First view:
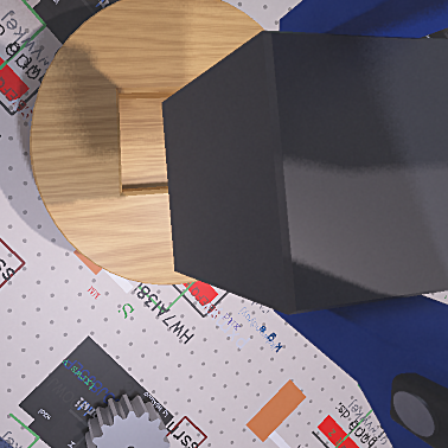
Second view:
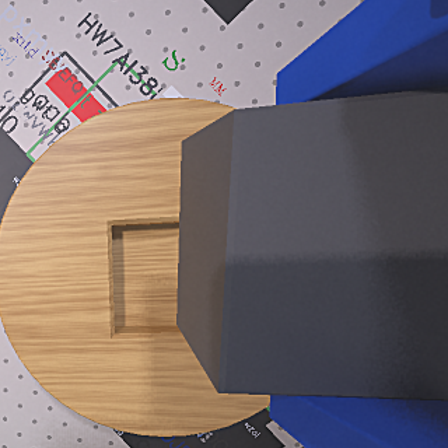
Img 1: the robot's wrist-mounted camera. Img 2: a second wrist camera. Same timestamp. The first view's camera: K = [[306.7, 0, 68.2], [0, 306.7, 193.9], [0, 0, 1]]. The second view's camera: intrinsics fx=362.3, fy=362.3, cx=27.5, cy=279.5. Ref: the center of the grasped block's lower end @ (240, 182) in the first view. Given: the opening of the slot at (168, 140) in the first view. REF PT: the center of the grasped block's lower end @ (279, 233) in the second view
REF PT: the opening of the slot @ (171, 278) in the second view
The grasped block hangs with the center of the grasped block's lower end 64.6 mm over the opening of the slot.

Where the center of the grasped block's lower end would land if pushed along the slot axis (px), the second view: (194, 238)
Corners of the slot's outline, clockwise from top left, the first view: (119, 92), (213, 90), (213, 186), (123, 192)
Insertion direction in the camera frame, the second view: [0.14, -0.10, 0.99]
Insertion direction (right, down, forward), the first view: [-0.13, -0.09, 0.99]

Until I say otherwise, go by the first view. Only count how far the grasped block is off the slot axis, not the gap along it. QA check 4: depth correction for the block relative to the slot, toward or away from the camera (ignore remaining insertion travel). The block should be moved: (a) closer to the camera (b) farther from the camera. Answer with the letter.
b

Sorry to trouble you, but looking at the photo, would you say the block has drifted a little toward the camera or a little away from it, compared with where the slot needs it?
toward

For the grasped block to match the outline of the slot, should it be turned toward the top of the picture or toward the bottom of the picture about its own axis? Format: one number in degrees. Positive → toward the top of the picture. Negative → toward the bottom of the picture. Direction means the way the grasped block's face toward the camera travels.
0

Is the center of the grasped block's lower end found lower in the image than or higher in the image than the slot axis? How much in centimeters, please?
Lower, 1.6 cm

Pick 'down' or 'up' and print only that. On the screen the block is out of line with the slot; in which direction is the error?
down
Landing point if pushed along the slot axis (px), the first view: (150, 175)
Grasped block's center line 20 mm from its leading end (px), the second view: (329, 244)
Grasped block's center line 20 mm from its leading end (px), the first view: (305, 174)
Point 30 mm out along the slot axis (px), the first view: (202, 134)

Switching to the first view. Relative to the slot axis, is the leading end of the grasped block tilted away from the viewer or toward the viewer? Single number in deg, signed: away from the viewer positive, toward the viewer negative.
-3
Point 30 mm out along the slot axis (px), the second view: (193, 286)
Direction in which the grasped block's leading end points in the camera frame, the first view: [-0.18, 0.05, 0.98]

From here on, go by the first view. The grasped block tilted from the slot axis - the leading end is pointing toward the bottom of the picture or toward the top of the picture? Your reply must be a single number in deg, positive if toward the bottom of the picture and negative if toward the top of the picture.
8

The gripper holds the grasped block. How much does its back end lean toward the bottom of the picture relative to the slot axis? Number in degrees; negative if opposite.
-8
